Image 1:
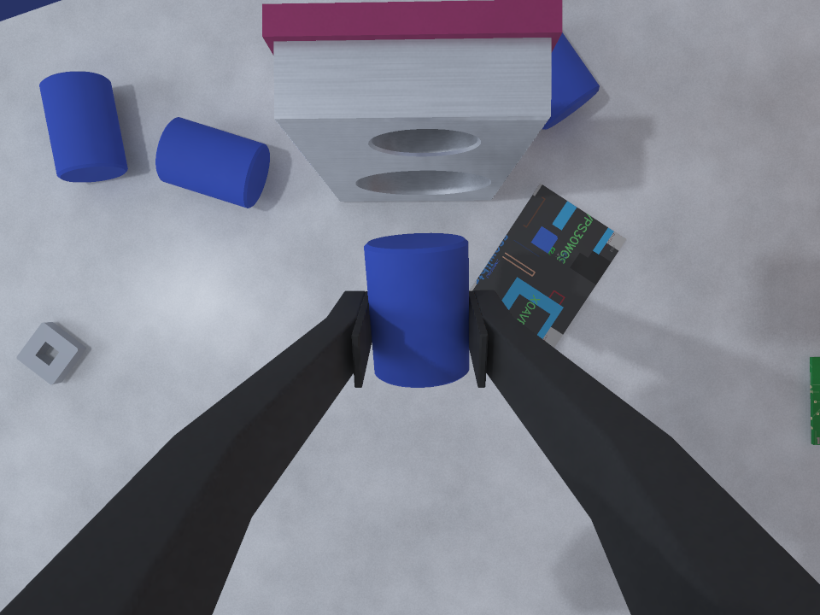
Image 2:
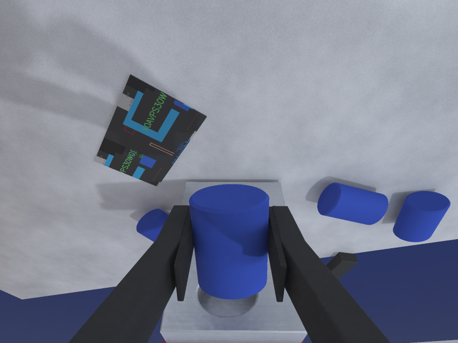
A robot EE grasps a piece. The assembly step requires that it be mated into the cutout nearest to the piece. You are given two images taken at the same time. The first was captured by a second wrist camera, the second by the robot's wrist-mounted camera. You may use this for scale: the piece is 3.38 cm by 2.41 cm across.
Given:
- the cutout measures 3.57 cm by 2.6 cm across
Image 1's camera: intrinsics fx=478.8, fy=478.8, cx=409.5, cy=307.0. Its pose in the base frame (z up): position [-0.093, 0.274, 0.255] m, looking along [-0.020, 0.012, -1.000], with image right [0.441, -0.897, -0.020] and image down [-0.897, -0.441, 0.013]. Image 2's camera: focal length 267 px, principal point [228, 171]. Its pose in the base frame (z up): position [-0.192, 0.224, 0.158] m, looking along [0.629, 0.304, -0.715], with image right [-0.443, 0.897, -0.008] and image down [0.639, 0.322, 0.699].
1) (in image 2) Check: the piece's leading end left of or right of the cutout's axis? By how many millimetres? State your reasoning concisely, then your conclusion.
Leading end at [232, 280], cutout at [227, 292]
Gap along the axis ≈ 33.2 mm
Pushed straight in, it lands at [232, 305]
Its miss has a component of 4.9 px right
Scale that way ≈ 1.7 px/mm
Offset = 4.9 / 1.7 = 2.9 mm
Answer: 2.9 mm right
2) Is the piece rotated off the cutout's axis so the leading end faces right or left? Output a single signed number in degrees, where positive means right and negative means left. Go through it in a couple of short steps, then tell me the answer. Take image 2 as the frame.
Leading end at [232, 280]
30 mm back along its center line: [230, 230]
If it were straight, that would be at [233, 249]
The difference has a component of 2.6 px left
At about 2.33 px/mm, that's 2.6 / 2.33 = 1.1 mm
Its back end leans asin(1.1 / 30) = 2° that way, so its leading end points right
Answer: +2
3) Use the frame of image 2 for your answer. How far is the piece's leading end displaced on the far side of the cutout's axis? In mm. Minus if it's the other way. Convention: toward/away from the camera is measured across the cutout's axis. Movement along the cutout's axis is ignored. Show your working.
Image 2: leading end at [232, 280], cutout at [227, 292]
Image 1: leading end at [415, 240], cutout at [424, 143]
Let g be the gap along the axis, d the offset away from image 2's camera, and s the offset to the right in image 2
s ≈ 2.9 mm
In image 2 it looks 5.2 mm out along the axis: 0.36 g + 0.93 d - 0.02 s = 5.2
In image 1 it looks 29.3 mm out along the axis: 0.95 g + 0.31 d = 29.3
Solving: g = 33.2 mm, d = -7.2 mm
Answer: -7.2
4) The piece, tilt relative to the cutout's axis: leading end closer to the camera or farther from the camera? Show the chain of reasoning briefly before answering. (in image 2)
Leading end at [232, 280]
30 mm back along its center line: [230, 230]
If it were straight, that would be at [233, 249]
The difference has a component of 21.3 px farther from the camera
At about 2.05 px/mm, that's 21.3 / 2.05 = 10.4 mm
Its back end leans asin(10.4 / 30) = 20° that way, so its leading end points closer to the camera
Answer: Closer
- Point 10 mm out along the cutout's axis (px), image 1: [424, 173]
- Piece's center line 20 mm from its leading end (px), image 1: [418, 299]
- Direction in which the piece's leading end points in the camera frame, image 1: [-0.05, -0.93, -0.36]
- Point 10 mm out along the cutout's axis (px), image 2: [227, 285]
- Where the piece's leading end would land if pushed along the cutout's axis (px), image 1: [415, 136]
